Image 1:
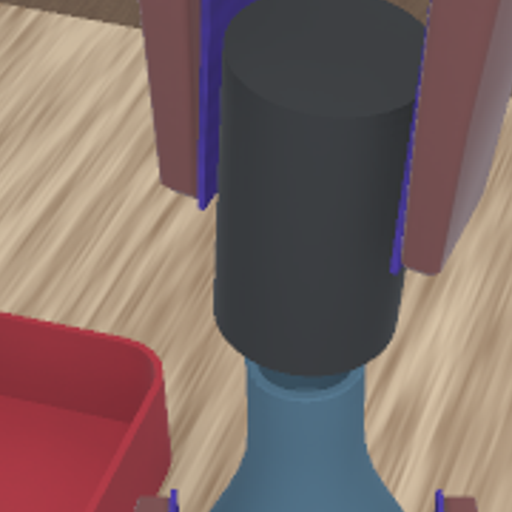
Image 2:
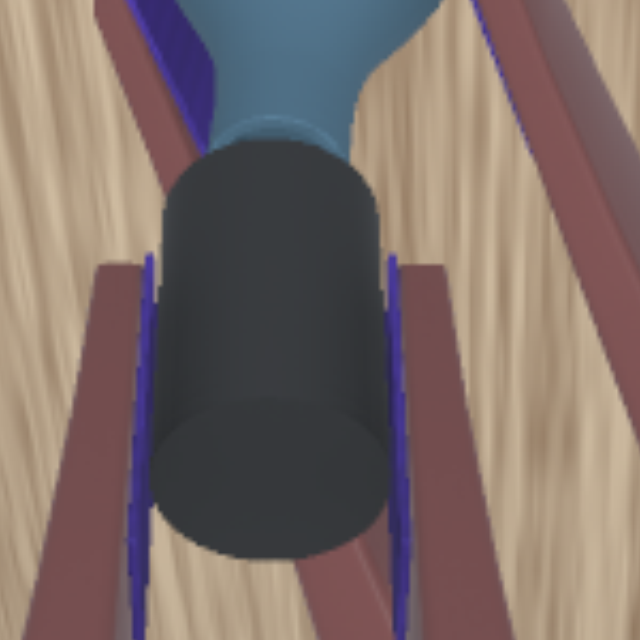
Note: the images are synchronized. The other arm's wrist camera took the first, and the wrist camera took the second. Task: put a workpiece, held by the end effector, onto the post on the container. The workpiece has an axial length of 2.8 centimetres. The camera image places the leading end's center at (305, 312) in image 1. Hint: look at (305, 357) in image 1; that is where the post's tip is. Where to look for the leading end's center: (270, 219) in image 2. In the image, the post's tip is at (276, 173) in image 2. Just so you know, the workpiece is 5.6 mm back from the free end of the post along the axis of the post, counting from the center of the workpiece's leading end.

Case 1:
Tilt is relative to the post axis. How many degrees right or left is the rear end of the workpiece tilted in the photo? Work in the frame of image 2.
4.8° right.

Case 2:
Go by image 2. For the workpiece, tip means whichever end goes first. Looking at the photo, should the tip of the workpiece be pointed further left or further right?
It should be pointed further right.

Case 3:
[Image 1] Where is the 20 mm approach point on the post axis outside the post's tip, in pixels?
(304, 182)

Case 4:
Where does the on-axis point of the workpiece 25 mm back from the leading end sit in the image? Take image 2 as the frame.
(270, 454)

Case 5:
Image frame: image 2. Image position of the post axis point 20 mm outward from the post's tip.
(254, 348)

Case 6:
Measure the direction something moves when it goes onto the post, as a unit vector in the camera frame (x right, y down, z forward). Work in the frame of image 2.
[0.09, -0.69, 0.71]

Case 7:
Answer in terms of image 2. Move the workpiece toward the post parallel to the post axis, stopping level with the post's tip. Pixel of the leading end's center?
(276, 173)

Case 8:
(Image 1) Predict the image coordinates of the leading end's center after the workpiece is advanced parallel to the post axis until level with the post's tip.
(305, 357)

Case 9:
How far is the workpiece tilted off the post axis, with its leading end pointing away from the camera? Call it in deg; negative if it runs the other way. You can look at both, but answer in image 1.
+1.8

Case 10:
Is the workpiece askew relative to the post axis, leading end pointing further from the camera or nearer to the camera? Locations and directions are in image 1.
Further
